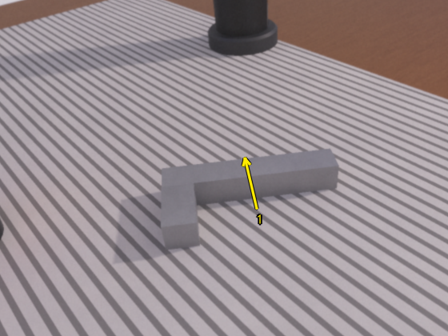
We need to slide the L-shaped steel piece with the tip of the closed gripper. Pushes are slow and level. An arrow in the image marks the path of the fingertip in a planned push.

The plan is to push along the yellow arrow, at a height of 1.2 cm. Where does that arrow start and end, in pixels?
From (256, 208) to (245, 158)

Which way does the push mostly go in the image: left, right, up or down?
up

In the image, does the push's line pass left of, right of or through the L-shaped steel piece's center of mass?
Right of it

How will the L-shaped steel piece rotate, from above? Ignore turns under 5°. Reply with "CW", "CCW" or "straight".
CCW
